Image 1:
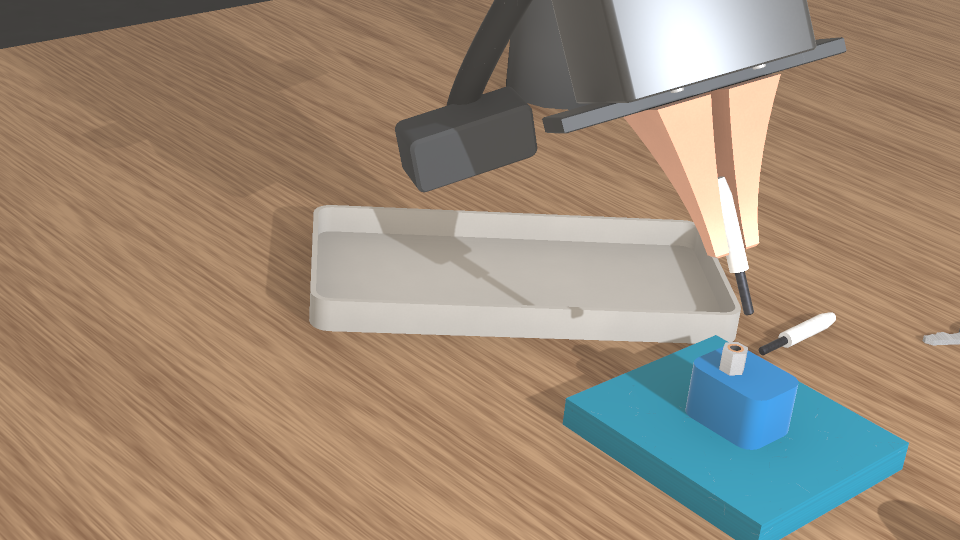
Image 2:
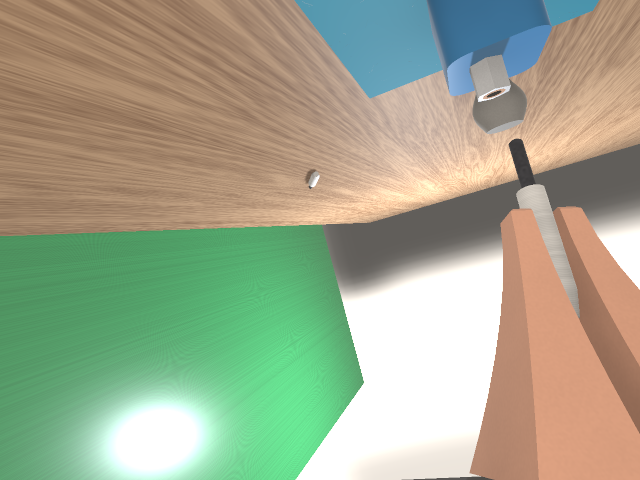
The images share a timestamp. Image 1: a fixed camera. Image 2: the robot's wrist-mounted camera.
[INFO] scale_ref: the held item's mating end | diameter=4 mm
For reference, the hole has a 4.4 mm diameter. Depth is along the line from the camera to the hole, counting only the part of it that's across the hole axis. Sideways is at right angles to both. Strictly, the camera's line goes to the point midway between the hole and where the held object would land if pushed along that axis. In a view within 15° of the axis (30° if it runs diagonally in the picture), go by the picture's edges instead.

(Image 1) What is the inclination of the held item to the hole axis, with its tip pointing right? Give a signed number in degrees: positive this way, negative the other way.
23
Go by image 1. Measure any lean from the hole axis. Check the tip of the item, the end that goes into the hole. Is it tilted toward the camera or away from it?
Toward the camera
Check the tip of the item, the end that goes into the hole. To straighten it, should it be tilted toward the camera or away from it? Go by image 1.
Away from it
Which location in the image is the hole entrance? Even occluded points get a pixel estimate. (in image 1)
(735, 348)
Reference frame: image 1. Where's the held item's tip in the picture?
(749, 314)
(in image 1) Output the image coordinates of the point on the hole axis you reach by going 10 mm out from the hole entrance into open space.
(739, 326)
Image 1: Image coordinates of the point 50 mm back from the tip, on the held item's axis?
(721, 191)
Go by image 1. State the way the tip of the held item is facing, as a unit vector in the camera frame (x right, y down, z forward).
[0.25, 0.95, 0.18]
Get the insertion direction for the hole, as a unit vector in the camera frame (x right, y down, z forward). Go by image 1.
[-0.09, 0.88, 0.46]
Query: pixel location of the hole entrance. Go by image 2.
(494, 93)
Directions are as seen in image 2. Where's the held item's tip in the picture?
(515, 141)
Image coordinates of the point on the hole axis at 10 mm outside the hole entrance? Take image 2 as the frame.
(503, 125)
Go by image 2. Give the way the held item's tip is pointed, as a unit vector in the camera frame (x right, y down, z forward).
[-0.04, -0.90, 0.43]
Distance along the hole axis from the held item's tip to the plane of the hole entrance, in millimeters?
15.6 mm
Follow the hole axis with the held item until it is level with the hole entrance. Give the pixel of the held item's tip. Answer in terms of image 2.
(500, 93)
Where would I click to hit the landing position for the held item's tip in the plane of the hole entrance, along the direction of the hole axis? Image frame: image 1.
(742, 348)
